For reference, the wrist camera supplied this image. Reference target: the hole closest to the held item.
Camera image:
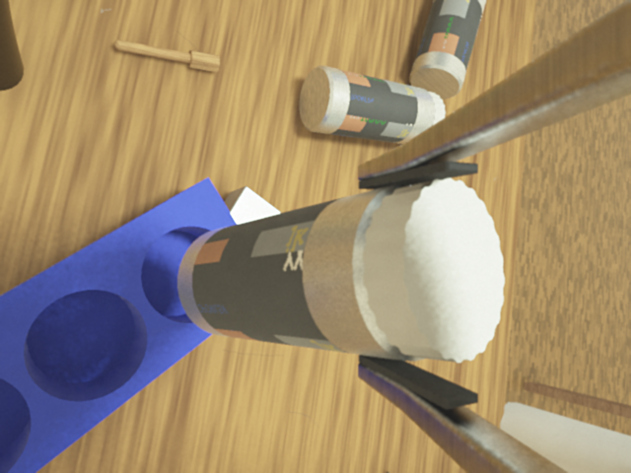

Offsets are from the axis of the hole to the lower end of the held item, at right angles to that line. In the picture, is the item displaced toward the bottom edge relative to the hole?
Yes

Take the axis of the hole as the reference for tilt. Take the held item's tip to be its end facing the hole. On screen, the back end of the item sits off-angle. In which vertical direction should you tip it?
Down

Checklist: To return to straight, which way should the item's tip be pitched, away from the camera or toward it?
The tip should be pitched 9° away from the camera.

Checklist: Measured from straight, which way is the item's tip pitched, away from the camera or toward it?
The tip is pitched 9° toward the camera.

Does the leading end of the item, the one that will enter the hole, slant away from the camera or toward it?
toward
